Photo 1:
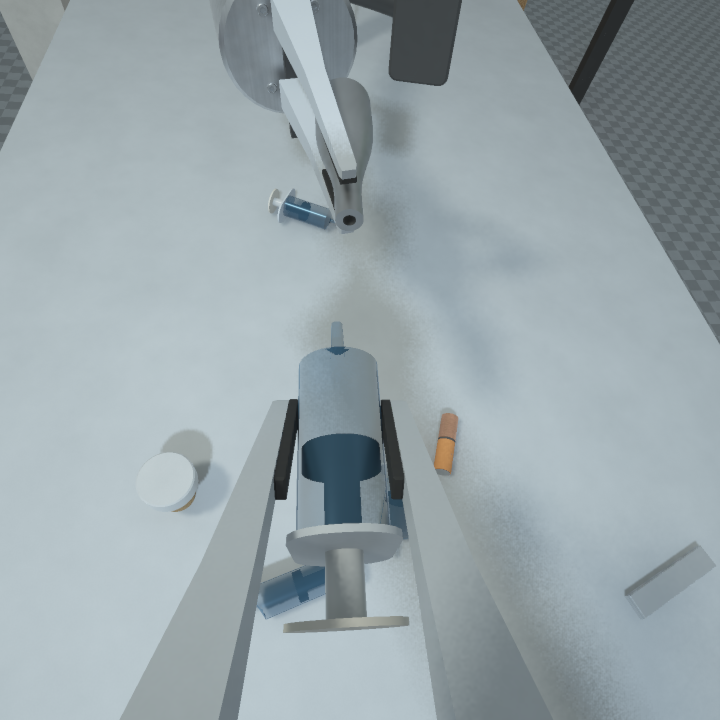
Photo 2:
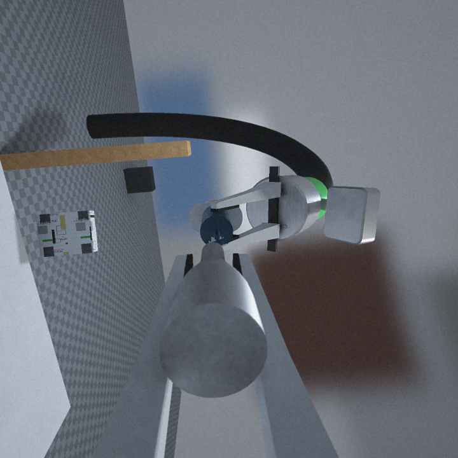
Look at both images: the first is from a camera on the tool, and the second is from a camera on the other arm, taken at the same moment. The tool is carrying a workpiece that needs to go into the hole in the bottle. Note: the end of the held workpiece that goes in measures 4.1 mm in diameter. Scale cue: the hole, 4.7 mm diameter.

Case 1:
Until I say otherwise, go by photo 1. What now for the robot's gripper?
Shift the workpiece 5.5 mm right and 2.9 mm away from the camera. Then push it straight in.
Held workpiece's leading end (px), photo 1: (336, 324)
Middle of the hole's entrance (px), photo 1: (349, 220)
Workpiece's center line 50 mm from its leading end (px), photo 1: (342, 496)
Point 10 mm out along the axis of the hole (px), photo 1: (350, 241)
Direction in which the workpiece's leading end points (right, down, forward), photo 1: [-0.05, -0.85, 0.52]
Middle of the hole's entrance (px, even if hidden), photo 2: (212, 252)
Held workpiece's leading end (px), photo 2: (217, 237)
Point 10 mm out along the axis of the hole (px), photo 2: (212, 246)
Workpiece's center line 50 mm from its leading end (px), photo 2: (215, 220)
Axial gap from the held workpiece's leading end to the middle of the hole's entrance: 46.5 mm
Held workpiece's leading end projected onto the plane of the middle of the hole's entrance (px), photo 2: (218, 264)
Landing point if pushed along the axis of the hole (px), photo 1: (333, 214)
